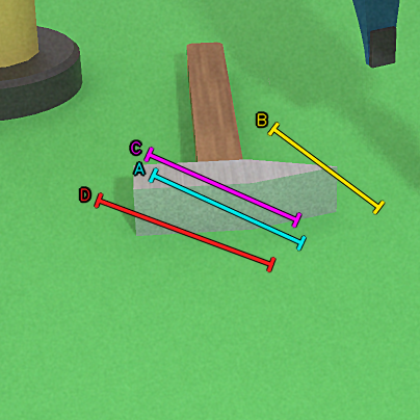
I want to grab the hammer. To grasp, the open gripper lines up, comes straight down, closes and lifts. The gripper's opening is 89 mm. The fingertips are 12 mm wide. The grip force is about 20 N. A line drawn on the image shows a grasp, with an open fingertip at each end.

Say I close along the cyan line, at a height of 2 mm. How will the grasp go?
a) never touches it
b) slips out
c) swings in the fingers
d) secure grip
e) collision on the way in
d
